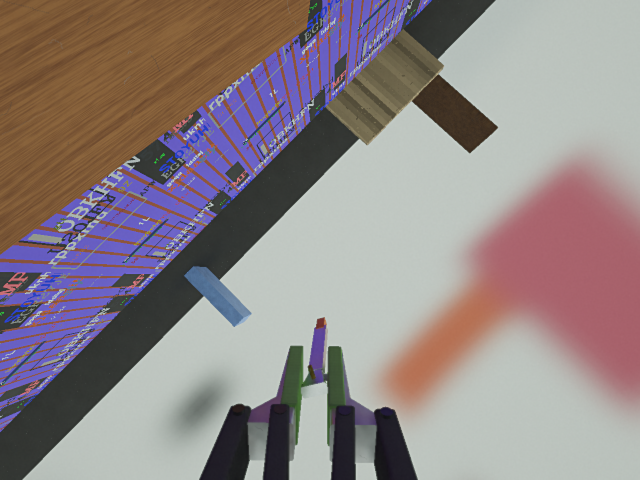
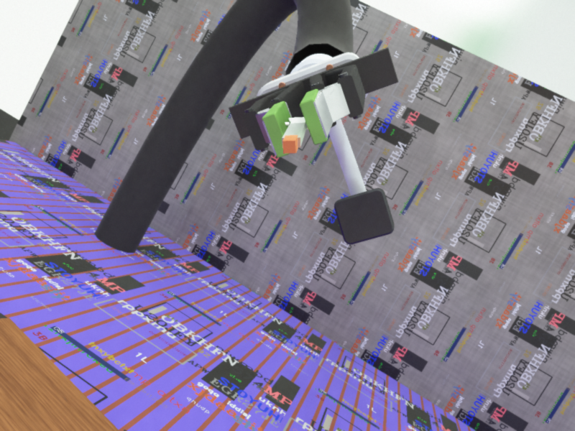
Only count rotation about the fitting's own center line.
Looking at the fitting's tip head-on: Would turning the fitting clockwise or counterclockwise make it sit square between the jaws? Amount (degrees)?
Counterclockwise, 17 deg
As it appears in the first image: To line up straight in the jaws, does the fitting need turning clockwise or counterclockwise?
Clockwise
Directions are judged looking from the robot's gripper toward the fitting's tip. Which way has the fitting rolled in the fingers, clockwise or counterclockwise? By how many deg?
Counterclockwise, 17 deg
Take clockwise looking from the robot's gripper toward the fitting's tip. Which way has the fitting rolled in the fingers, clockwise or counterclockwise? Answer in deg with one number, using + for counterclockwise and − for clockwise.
+17
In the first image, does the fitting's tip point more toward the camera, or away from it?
Away
